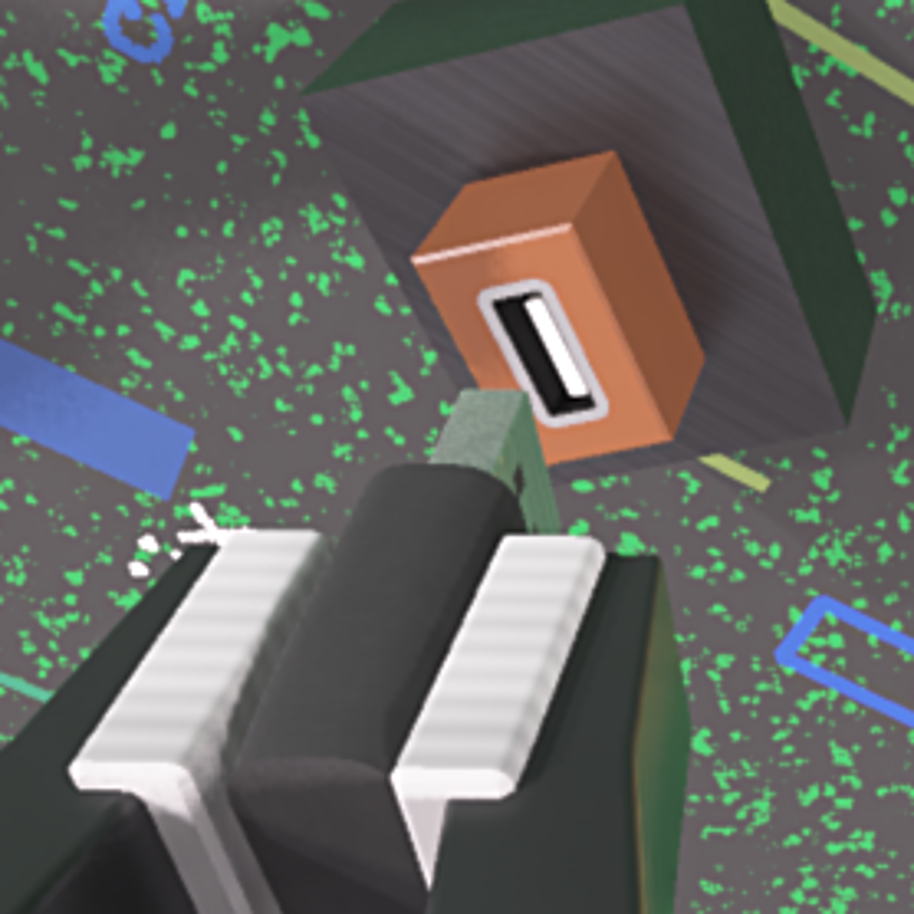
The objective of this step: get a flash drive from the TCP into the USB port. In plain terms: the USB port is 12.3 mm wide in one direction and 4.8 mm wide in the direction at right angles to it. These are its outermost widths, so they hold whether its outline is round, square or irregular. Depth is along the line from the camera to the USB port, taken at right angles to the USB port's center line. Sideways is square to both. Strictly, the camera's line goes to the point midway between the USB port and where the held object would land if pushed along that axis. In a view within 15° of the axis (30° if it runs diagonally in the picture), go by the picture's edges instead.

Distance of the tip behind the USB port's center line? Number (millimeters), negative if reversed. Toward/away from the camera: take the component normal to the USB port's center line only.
-13
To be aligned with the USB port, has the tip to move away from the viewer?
Yes
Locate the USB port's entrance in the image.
(545, 355)
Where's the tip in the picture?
(513, 459)
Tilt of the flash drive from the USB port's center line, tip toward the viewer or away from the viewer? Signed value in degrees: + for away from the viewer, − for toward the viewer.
-1
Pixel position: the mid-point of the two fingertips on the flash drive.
(449, 644)
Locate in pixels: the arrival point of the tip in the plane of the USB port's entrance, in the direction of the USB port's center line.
(624, 250)
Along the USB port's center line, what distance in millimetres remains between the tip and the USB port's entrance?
31 mm
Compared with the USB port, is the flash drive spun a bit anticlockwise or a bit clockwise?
clockwise
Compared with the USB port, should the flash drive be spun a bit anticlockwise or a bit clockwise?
anticlockwise
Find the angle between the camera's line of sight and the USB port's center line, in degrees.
36°
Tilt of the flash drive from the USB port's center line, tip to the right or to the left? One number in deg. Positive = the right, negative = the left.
-4
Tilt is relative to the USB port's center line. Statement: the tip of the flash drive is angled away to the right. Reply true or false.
false
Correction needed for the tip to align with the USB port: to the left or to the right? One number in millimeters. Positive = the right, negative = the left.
-2
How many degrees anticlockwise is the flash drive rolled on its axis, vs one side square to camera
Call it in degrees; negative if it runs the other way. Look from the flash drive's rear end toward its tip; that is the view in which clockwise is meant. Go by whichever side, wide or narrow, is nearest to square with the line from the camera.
27
